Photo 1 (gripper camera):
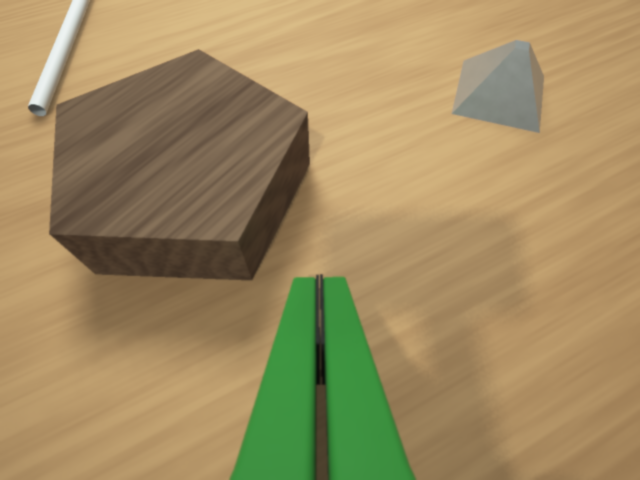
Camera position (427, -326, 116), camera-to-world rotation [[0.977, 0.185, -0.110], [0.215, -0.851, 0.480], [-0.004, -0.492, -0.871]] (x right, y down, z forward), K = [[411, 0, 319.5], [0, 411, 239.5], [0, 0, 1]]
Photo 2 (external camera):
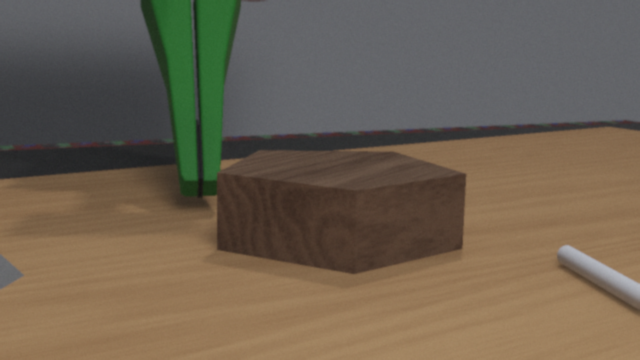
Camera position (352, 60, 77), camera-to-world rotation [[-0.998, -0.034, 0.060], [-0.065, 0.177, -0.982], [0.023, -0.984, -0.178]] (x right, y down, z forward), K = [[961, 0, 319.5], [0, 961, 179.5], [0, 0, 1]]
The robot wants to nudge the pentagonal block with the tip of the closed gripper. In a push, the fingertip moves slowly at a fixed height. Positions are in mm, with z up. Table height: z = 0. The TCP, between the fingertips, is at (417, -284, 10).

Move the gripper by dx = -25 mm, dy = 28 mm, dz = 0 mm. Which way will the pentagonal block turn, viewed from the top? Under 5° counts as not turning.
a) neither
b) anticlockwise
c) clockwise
b

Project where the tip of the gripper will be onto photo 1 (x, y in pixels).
(262, 194)

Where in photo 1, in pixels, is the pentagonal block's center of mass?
(184, 166)

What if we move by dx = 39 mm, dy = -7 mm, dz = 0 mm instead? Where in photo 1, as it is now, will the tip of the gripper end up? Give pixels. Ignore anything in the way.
(462, 346)
